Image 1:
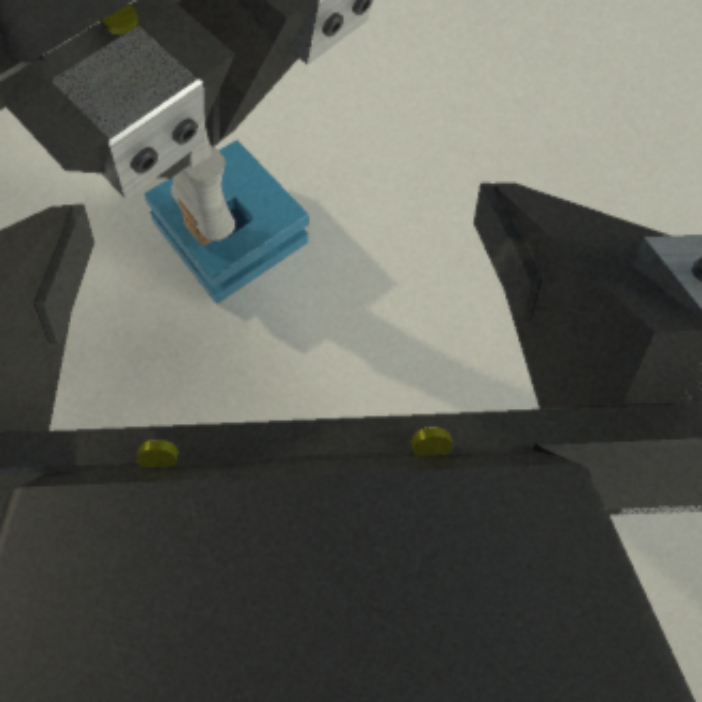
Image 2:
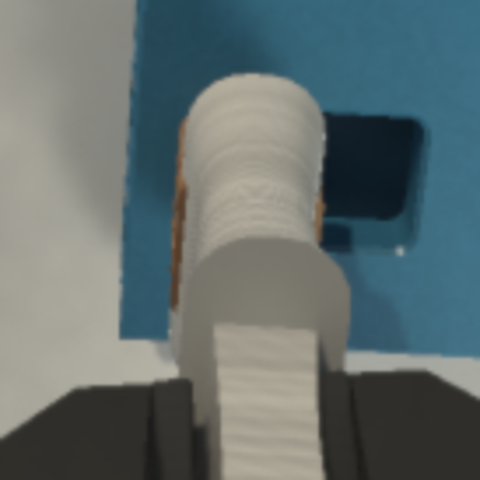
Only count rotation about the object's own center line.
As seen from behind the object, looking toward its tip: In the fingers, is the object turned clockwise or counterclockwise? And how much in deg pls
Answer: Clockwise, 8 deg
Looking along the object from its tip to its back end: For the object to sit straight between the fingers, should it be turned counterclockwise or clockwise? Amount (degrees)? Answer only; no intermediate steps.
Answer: Clockwise, 8 deg
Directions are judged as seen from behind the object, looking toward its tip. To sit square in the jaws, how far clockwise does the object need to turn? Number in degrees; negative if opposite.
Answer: -8
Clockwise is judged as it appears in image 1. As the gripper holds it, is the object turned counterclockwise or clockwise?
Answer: Clockwise
